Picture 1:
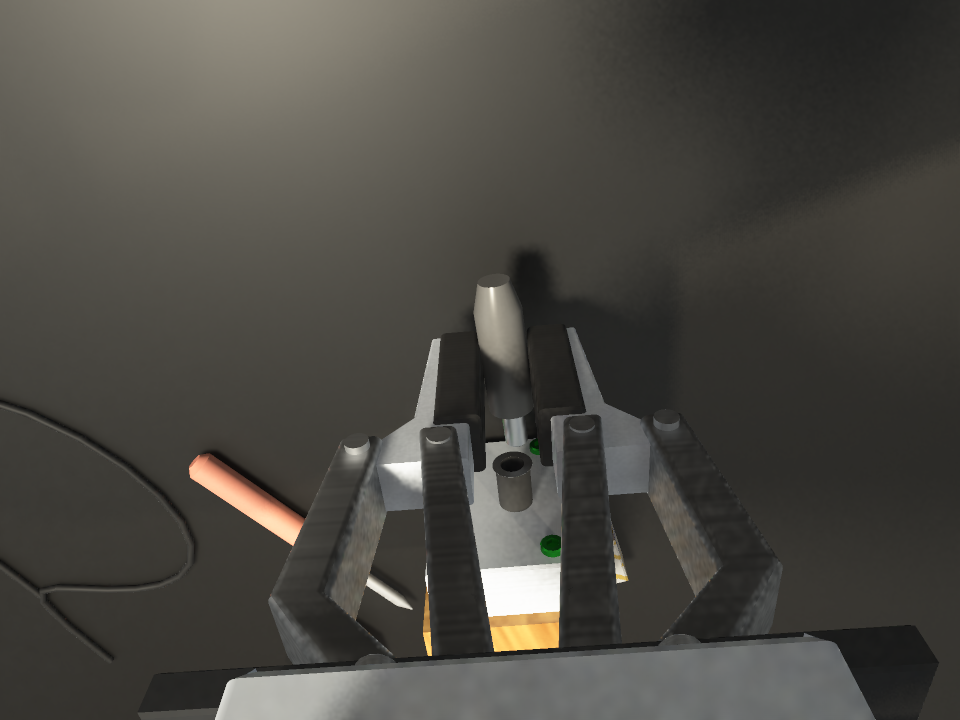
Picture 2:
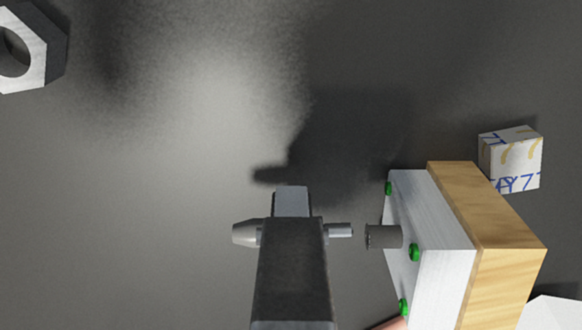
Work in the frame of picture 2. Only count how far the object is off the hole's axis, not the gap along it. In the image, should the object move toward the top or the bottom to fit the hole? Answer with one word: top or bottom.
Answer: bottom
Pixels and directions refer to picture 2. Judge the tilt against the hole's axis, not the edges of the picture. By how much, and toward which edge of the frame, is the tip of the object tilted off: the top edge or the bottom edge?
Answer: 1.7° toward the top edge
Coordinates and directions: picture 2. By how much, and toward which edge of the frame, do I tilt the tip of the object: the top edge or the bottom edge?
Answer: 1.7° toward the bottom edge
